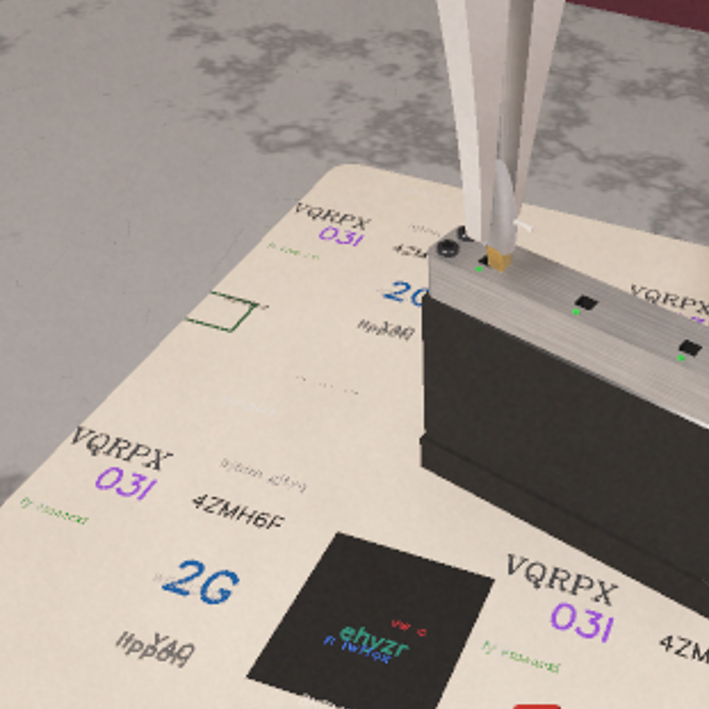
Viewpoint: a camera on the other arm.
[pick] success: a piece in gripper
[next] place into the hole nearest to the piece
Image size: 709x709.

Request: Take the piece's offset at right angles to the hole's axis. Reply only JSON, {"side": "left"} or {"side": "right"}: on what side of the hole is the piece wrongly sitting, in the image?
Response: {"side": "right"}

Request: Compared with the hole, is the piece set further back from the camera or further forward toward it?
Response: Further forward

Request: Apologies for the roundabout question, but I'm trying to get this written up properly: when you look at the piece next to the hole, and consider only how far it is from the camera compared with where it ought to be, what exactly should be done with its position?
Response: Move it farther from the camera

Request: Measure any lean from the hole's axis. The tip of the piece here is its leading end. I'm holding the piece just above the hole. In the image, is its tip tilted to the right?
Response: Yes

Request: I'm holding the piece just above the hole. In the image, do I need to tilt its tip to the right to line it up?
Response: No

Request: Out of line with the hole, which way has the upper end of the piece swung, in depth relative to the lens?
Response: Toward the lens

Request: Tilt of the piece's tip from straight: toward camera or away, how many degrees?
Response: Away, 10°
